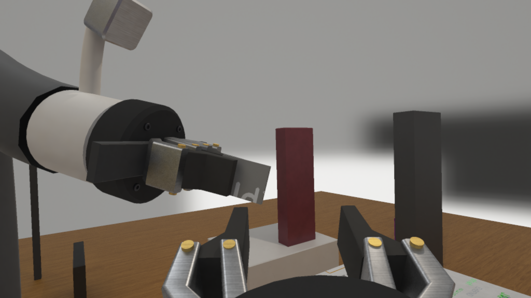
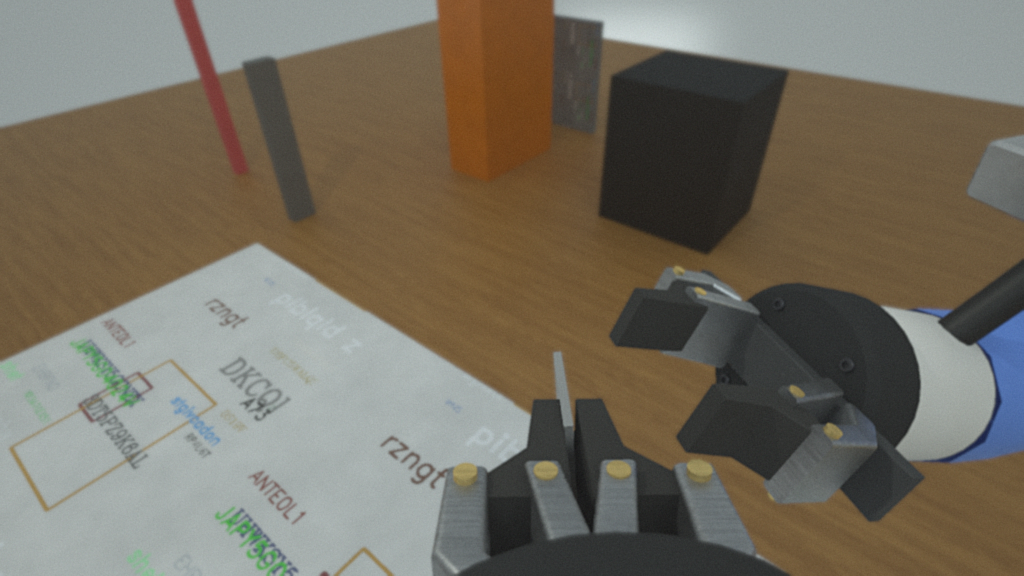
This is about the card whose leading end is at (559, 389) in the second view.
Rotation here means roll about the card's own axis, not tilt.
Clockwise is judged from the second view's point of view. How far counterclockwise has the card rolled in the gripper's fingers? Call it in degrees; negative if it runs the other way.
+4.2
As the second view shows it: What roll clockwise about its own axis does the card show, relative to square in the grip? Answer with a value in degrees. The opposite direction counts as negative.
-4.2
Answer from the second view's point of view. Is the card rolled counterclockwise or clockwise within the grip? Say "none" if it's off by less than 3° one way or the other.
counterclockwise
